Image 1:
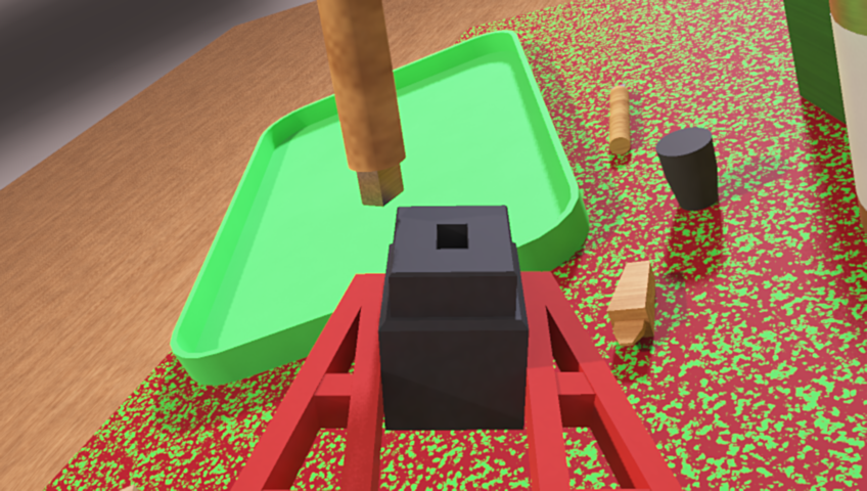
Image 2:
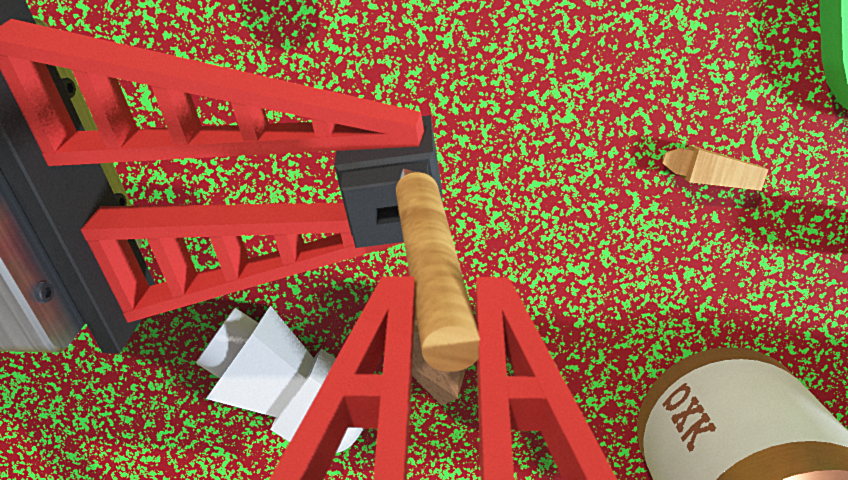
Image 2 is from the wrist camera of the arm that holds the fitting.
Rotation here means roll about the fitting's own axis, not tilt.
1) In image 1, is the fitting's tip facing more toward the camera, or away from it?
Away
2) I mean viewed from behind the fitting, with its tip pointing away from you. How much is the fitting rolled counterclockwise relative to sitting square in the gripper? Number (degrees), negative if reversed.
-18
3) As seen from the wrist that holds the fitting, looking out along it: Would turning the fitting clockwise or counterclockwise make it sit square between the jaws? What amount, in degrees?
18° counterclockwise
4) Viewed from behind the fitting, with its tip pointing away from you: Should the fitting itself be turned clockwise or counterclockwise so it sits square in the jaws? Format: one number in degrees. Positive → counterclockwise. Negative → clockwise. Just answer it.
18
